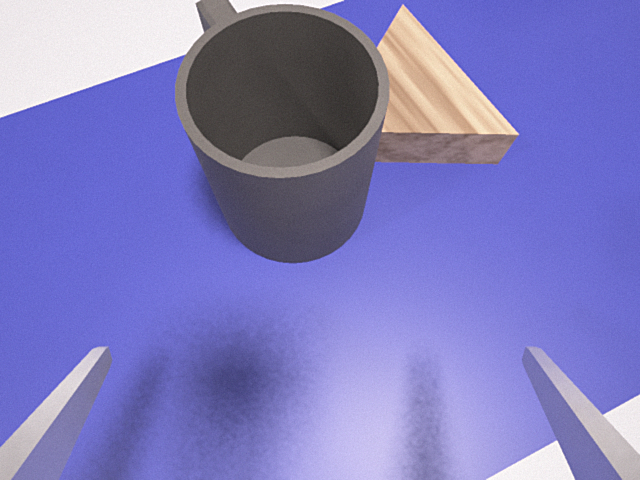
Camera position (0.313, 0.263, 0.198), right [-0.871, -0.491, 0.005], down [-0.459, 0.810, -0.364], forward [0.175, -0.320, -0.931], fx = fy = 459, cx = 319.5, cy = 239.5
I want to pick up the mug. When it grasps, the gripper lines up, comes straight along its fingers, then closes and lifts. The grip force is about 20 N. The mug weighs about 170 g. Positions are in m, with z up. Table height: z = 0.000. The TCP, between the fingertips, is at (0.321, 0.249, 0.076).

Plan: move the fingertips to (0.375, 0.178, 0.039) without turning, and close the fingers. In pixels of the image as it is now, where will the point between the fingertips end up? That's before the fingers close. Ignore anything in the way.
(288, 143)

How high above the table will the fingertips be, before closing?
0.039 m

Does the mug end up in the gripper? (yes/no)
yes

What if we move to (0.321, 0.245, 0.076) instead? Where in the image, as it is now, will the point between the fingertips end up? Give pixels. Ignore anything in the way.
(324, 339)

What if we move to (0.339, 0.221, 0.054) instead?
(310, 259)

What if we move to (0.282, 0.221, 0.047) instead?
(463, 347)

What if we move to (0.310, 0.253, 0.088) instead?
(348, 387)
